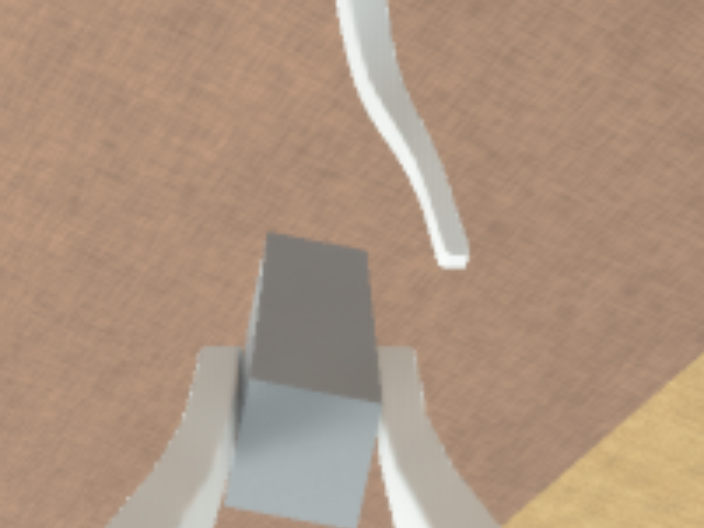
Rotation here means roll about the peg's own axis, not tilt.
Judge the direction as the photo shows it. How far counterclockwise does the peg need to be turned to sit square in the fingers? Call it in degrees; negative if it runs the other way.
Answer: 11
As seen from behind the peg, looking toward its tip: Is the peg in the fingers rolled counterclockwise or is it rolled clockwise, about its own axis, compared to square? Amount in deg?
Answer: Clockwise, 11°
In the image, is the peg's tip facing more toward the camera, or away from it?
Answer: Away
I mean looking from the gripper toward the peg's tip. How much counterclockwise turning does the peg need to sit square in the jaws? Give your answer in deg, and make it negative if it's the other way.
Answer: 11
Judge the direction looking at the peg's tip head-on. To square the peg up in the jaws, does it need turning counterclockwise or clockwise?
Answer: Clockwise
